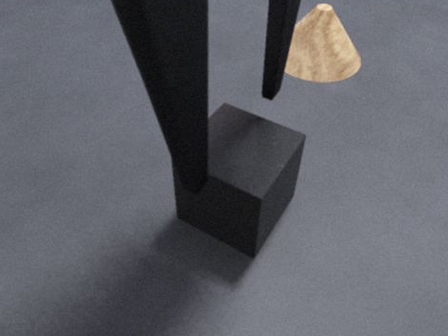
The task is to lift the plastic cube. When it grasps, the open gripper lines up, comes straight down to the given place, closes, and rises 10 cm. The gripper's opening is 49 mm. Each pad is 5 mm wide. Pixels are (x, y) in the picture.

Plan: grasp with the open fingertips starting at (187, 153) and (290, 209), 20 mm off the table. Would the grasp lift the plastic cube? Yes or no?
Yes
